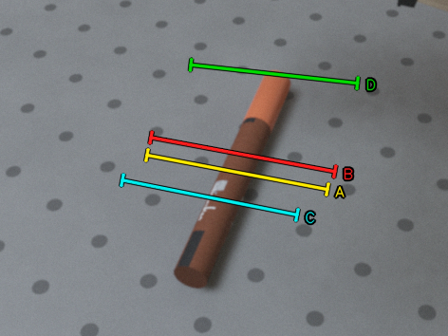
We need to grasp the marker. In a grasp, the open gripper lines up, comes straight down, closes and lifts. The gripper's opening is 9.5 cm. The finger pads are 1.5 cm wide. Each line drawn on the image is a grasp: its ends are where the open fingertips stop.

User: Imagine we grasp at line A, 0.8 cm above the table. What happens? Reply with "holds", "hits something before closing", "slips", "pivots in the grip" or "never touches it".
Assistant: holds
